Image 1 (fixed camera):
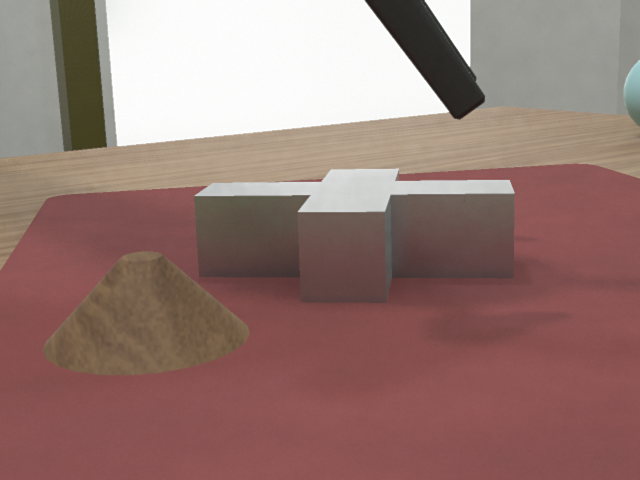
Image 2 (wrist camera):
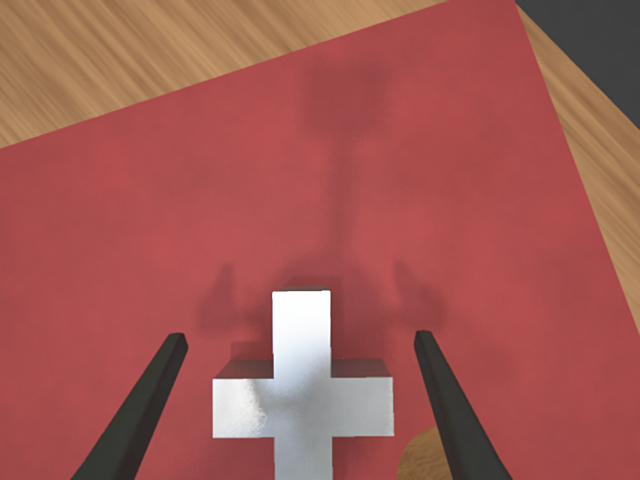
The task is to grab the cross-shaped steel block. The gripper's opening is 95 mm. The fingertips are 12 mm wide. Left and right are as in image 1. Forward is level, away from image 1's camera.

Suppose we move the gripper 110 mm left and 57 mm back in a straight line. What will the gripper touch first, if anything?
Nothing
